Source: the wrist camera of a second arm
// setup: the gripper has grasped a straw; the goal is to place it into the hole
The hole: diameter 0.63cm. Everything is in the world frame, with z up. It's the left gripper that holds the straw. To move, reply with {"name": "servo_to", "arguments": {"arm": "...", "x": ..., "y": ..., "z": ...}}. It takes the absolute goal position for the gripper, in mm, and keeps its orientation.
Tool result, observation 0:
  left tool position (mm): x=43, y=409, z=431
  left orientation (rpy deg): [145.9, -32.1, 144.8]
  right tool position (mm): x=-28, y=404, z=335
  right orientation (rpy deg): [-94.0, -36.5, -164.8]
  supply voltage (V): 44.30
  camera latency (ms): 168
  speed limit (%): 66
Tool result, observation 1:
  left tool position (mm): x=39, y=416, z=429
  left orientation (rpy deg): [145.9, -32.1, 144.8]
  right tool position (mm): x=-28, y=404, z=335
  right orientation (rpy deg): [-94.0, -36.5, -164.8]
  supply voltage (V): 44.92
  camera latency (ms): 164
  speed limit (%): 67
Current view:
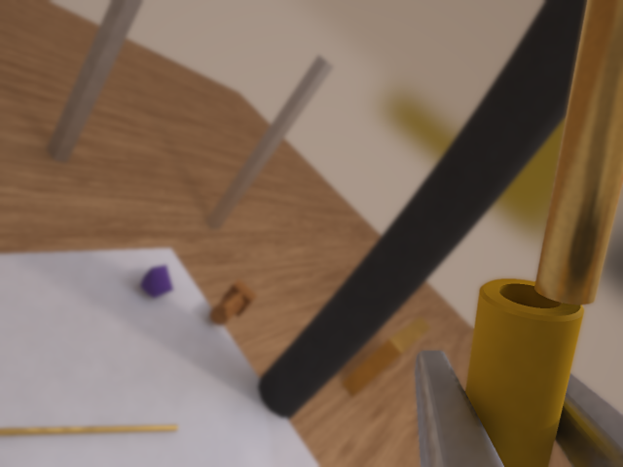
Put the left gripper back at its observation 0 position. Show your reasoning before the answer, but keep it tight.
Now at x=39, y=416, z=429
Move by x=4, y=-7, z=2
x: 39 + 4 = 43
y: 416 - 7 = 409
z: 429 + 2 = 431
Answer: {"name": "servo_to", "arguments": {"arm": "left", "x": 43, "y": 409, "z": 431}}

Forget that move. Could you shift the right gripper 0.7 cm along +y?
{"name": "servo_to", "arguments": {"arm": "right", "x": -28, "y": 411, "z": 335}}
